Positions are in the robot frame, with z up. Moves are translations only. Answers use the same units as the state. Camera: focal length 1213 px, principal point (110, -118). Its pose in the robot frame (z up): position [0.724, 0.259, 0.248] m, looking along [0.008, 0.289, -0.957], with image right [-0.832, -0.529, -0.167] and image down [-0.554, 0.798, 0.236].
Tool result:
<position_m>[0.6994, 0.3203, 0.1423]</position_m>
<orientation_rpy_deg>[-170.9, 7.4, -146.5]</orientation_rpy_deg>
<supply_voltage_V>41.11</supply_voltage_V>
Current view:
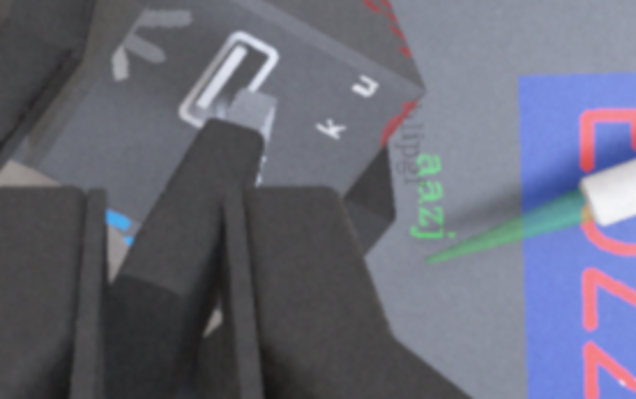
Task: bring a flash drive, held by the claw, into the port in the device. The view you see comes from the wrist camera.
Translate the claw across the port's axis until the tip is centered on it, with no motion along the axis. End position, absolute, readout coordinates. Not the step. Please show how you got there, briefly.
Now at [0.6994, 0.3203, 0.1423]
Move by [0.0033, -0.0012, 0.0007]
x: 0.6994 + 0.0033 = 0.7027
y: 0.3203 - 0.0012 = 0.3191
z: 0.1423 + 0.0007 = 0.1430
Final answer: [0.7027, 0.3191, 0.1430]
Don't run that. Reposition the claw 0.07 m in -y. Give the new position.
[0.6994, 0.2503, 0.1423]
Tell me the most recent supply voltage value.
41.11 V
